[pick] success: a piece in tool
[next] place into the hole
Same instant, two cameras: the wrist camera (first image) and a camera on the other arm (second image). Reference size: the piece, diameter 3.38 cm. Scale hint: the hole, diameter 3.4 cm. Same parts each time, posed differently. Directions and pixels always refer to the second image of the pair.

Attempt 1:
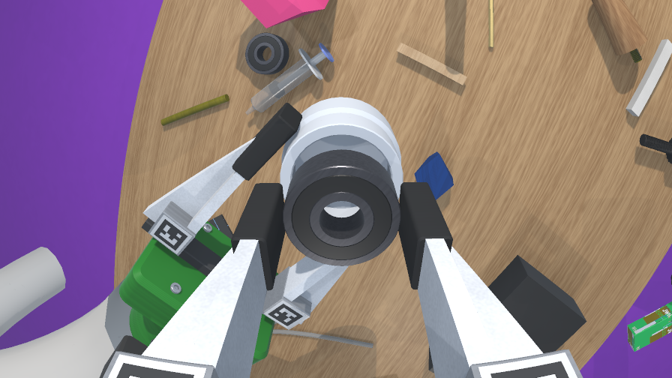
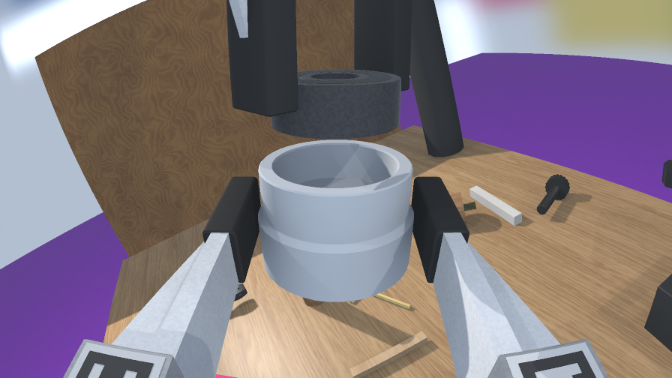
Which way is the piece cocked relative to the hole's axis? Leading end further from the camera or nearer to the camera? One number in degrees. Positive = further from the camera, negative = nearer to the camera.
0
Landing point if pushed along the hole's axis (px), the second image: x=335, y=161

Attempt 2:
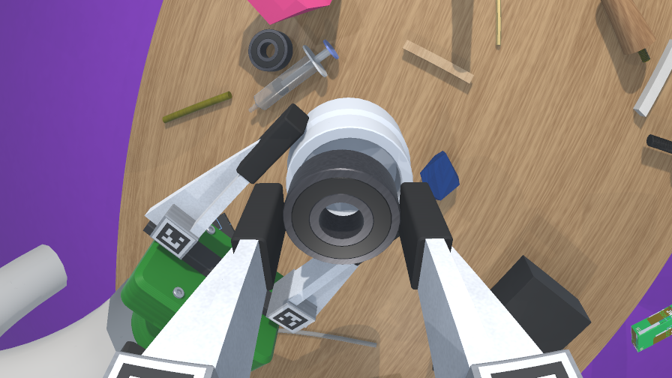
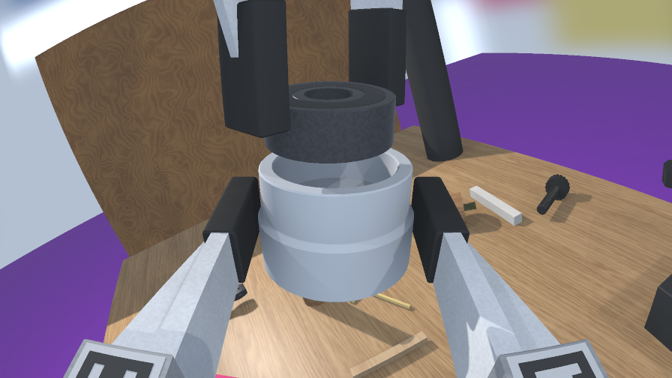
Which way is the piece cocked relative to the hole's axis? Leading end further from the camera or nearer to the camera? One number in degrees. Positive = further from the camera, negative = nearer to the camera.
3
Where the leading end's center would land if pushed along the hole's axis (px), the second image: x=329, y=163

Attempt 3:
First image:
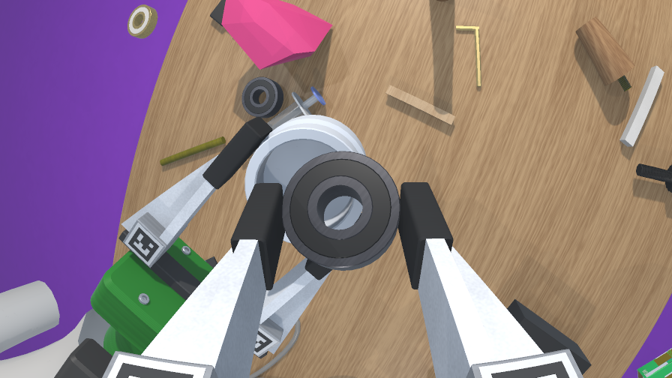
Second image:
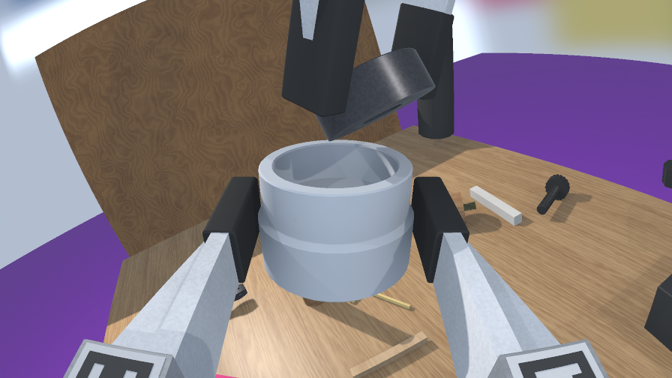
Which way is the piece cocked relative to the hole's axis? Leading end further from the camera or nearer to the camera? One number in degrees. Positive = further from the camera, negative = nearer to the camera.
-19
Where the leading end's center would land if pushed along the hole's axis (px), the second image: x=380, y=154

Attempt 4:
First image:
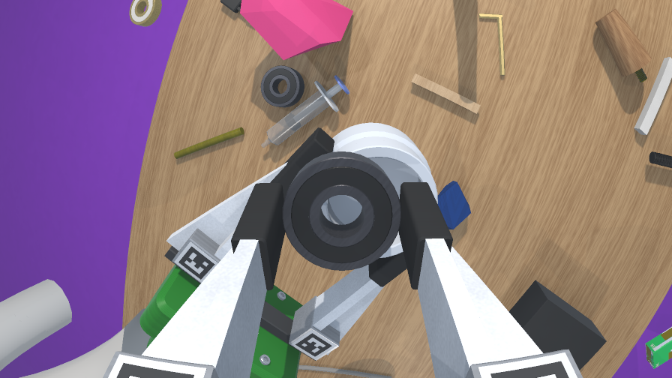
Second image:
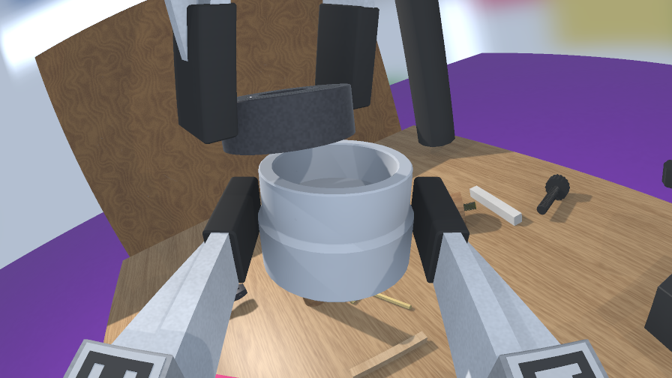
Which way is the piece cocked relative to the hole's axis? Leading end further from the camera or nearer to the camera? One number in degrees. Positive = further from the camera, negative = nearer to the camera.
-6
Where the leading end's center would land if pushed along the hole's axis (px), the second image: x=290, y=169

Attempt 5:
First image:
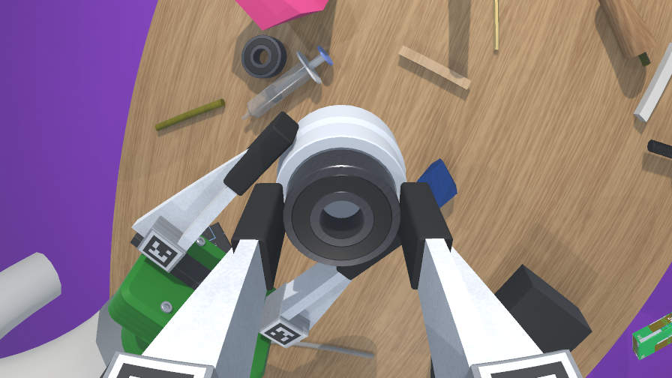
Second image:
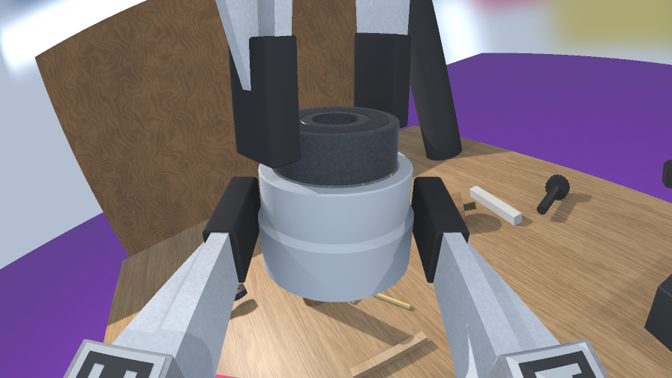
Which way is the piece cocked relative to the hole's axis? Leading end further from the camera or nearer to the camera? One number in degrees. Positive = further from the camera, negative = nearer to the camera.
0
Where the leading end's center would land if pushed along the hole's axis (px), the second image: x=335, y=161
